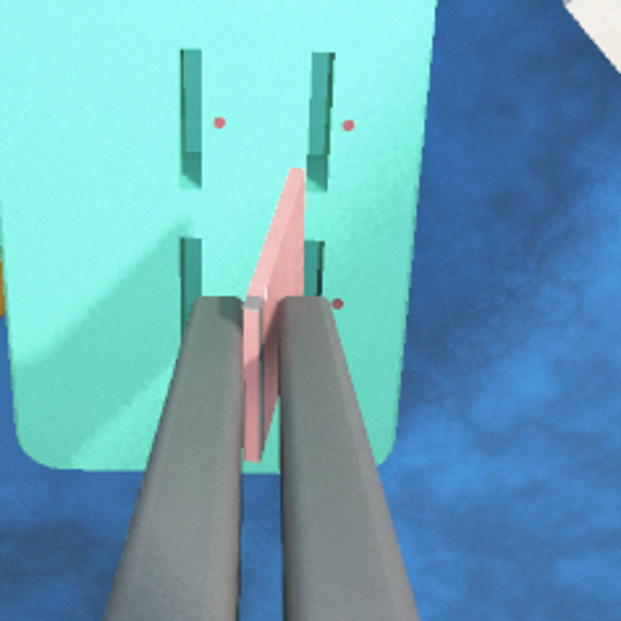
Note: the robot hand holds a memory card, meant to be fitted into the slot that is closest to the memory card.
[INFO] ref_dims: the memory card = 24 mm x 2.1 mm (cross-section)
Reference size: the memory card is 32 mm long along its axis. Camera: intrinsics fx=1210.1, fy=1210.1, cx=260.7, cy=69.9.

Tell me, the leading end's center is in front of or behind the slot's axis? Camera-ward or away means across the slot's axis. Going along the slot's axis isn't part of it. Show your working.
Leading end at (297, 238), slot at (319, 124)
Gap along the axis ≈ 24.3 mm
Pushed straight in, it lands at (293, 154)
Its miss has a component of 28.7 px away from the viewer
Scale that way ≈ 5.45 px/mm
Offset = 28.7 / 5.45 = 5.3 mm
Answer: behind

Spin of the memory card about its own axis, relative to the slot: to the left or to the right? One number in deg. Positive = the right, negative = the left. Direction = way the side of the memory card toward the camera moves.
-1

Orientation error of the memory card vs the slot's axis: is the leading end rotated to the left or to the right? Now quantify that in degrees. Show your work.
Leading end at (297, 238)
30 mm back along its center line: (254, 378)
If it were straight, that would be at (303, 376)
The difference has a component of 48.8 px to the left
At about 8.21 px/mm, that's 48.8 / 8.21 = 5.9 mm
Its back end leans asin(5.9 / 30) = 11° that way, so its leading end points to the right
Answer: 11 deg right

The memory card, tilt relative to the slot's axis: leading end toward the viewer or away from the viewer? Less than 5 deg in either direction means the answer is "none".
none

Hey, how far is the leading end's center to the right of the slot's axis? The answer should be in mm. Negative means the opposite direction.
-4.6

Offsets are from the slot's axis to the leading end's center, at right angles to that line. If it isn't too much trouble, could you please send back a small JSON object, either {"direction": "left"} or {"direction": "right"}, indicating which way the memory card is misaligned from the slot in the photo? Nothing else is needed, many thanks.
{"direction": "left"}
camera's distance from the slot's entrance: 19.4 cm
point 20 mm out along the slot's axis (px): (325, 189)
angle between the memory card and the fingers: 13 deg
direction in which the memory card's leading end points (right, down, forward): [0.20, -0.45, 0.87]
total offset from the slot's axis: 7.0 mm
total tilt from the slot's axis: 11 deg
